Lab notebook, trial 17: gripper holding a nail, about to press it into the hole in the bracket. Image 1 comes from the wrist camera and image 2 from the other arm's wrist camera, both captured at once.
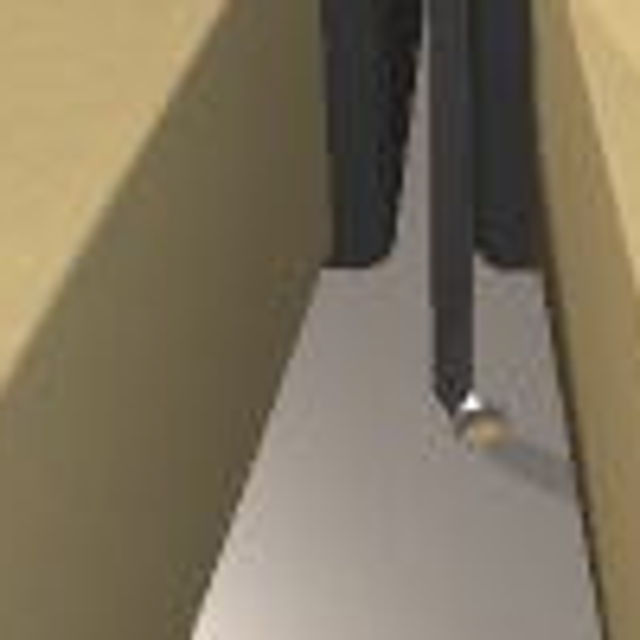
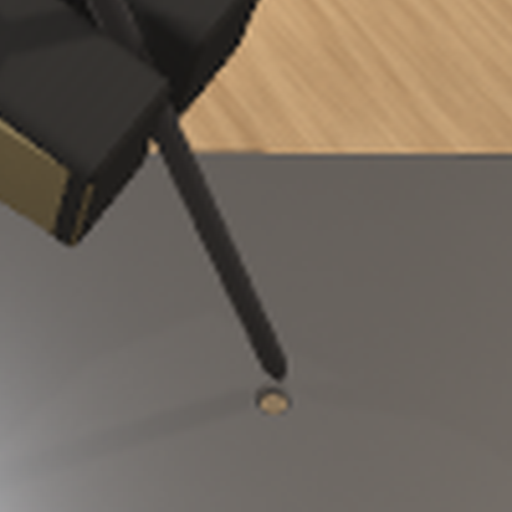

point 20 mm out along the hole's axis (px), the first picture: (425, 226)
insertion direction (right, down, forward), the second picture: [-0.04, 0.54, 0.84]
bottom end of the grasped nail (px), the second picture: (282, 381)
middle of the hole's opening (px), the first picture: (478, 421)

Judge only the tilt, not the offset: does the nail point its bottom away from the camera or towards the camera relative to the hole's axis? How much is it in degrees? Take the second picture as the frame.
4 degrees away

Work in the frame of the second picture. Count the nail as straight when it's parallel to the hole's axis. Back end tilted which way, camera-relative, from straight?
Toward the camera.

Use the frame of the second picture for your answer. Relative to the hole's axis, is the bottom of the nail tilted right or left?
right

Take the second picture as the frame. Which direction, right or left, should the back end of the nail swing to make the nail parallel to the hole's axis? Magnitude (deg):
11 degrees right
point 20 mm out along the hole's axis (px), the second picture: (274, 294)
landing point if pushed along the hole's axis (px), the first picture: (454, 423)
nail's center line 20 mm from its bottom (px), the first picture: (452, 249)
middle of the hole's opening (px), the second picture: (273, 398)
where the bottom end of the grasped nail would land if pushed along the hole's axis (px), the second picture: (282, 386)

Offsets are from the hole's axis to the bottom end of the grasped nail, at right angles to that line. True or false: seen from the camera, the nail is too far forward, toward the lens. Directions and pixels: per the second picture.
False

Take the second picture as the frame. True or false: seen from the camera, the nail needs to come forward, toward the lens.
True
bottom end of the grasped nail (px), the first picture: (451, 413)
